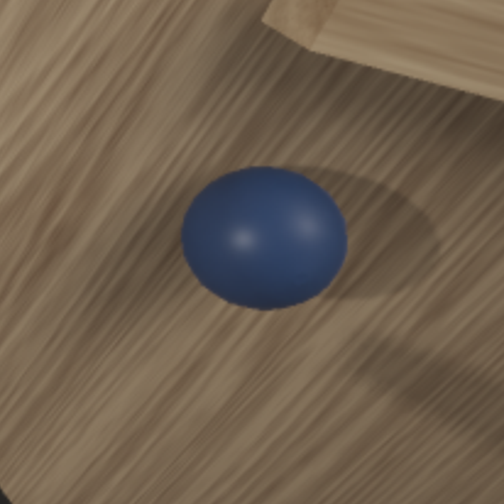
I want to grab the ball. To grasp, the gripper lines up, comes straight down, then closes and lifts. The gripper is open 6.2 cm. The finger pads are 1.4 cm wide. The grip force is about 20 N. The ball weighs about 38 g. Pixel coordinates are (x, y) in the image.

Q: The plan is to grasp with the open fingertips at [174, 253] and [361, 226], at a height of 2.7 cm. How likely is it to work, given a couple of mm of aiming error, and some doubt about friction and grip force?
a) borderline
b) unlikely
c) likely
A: c
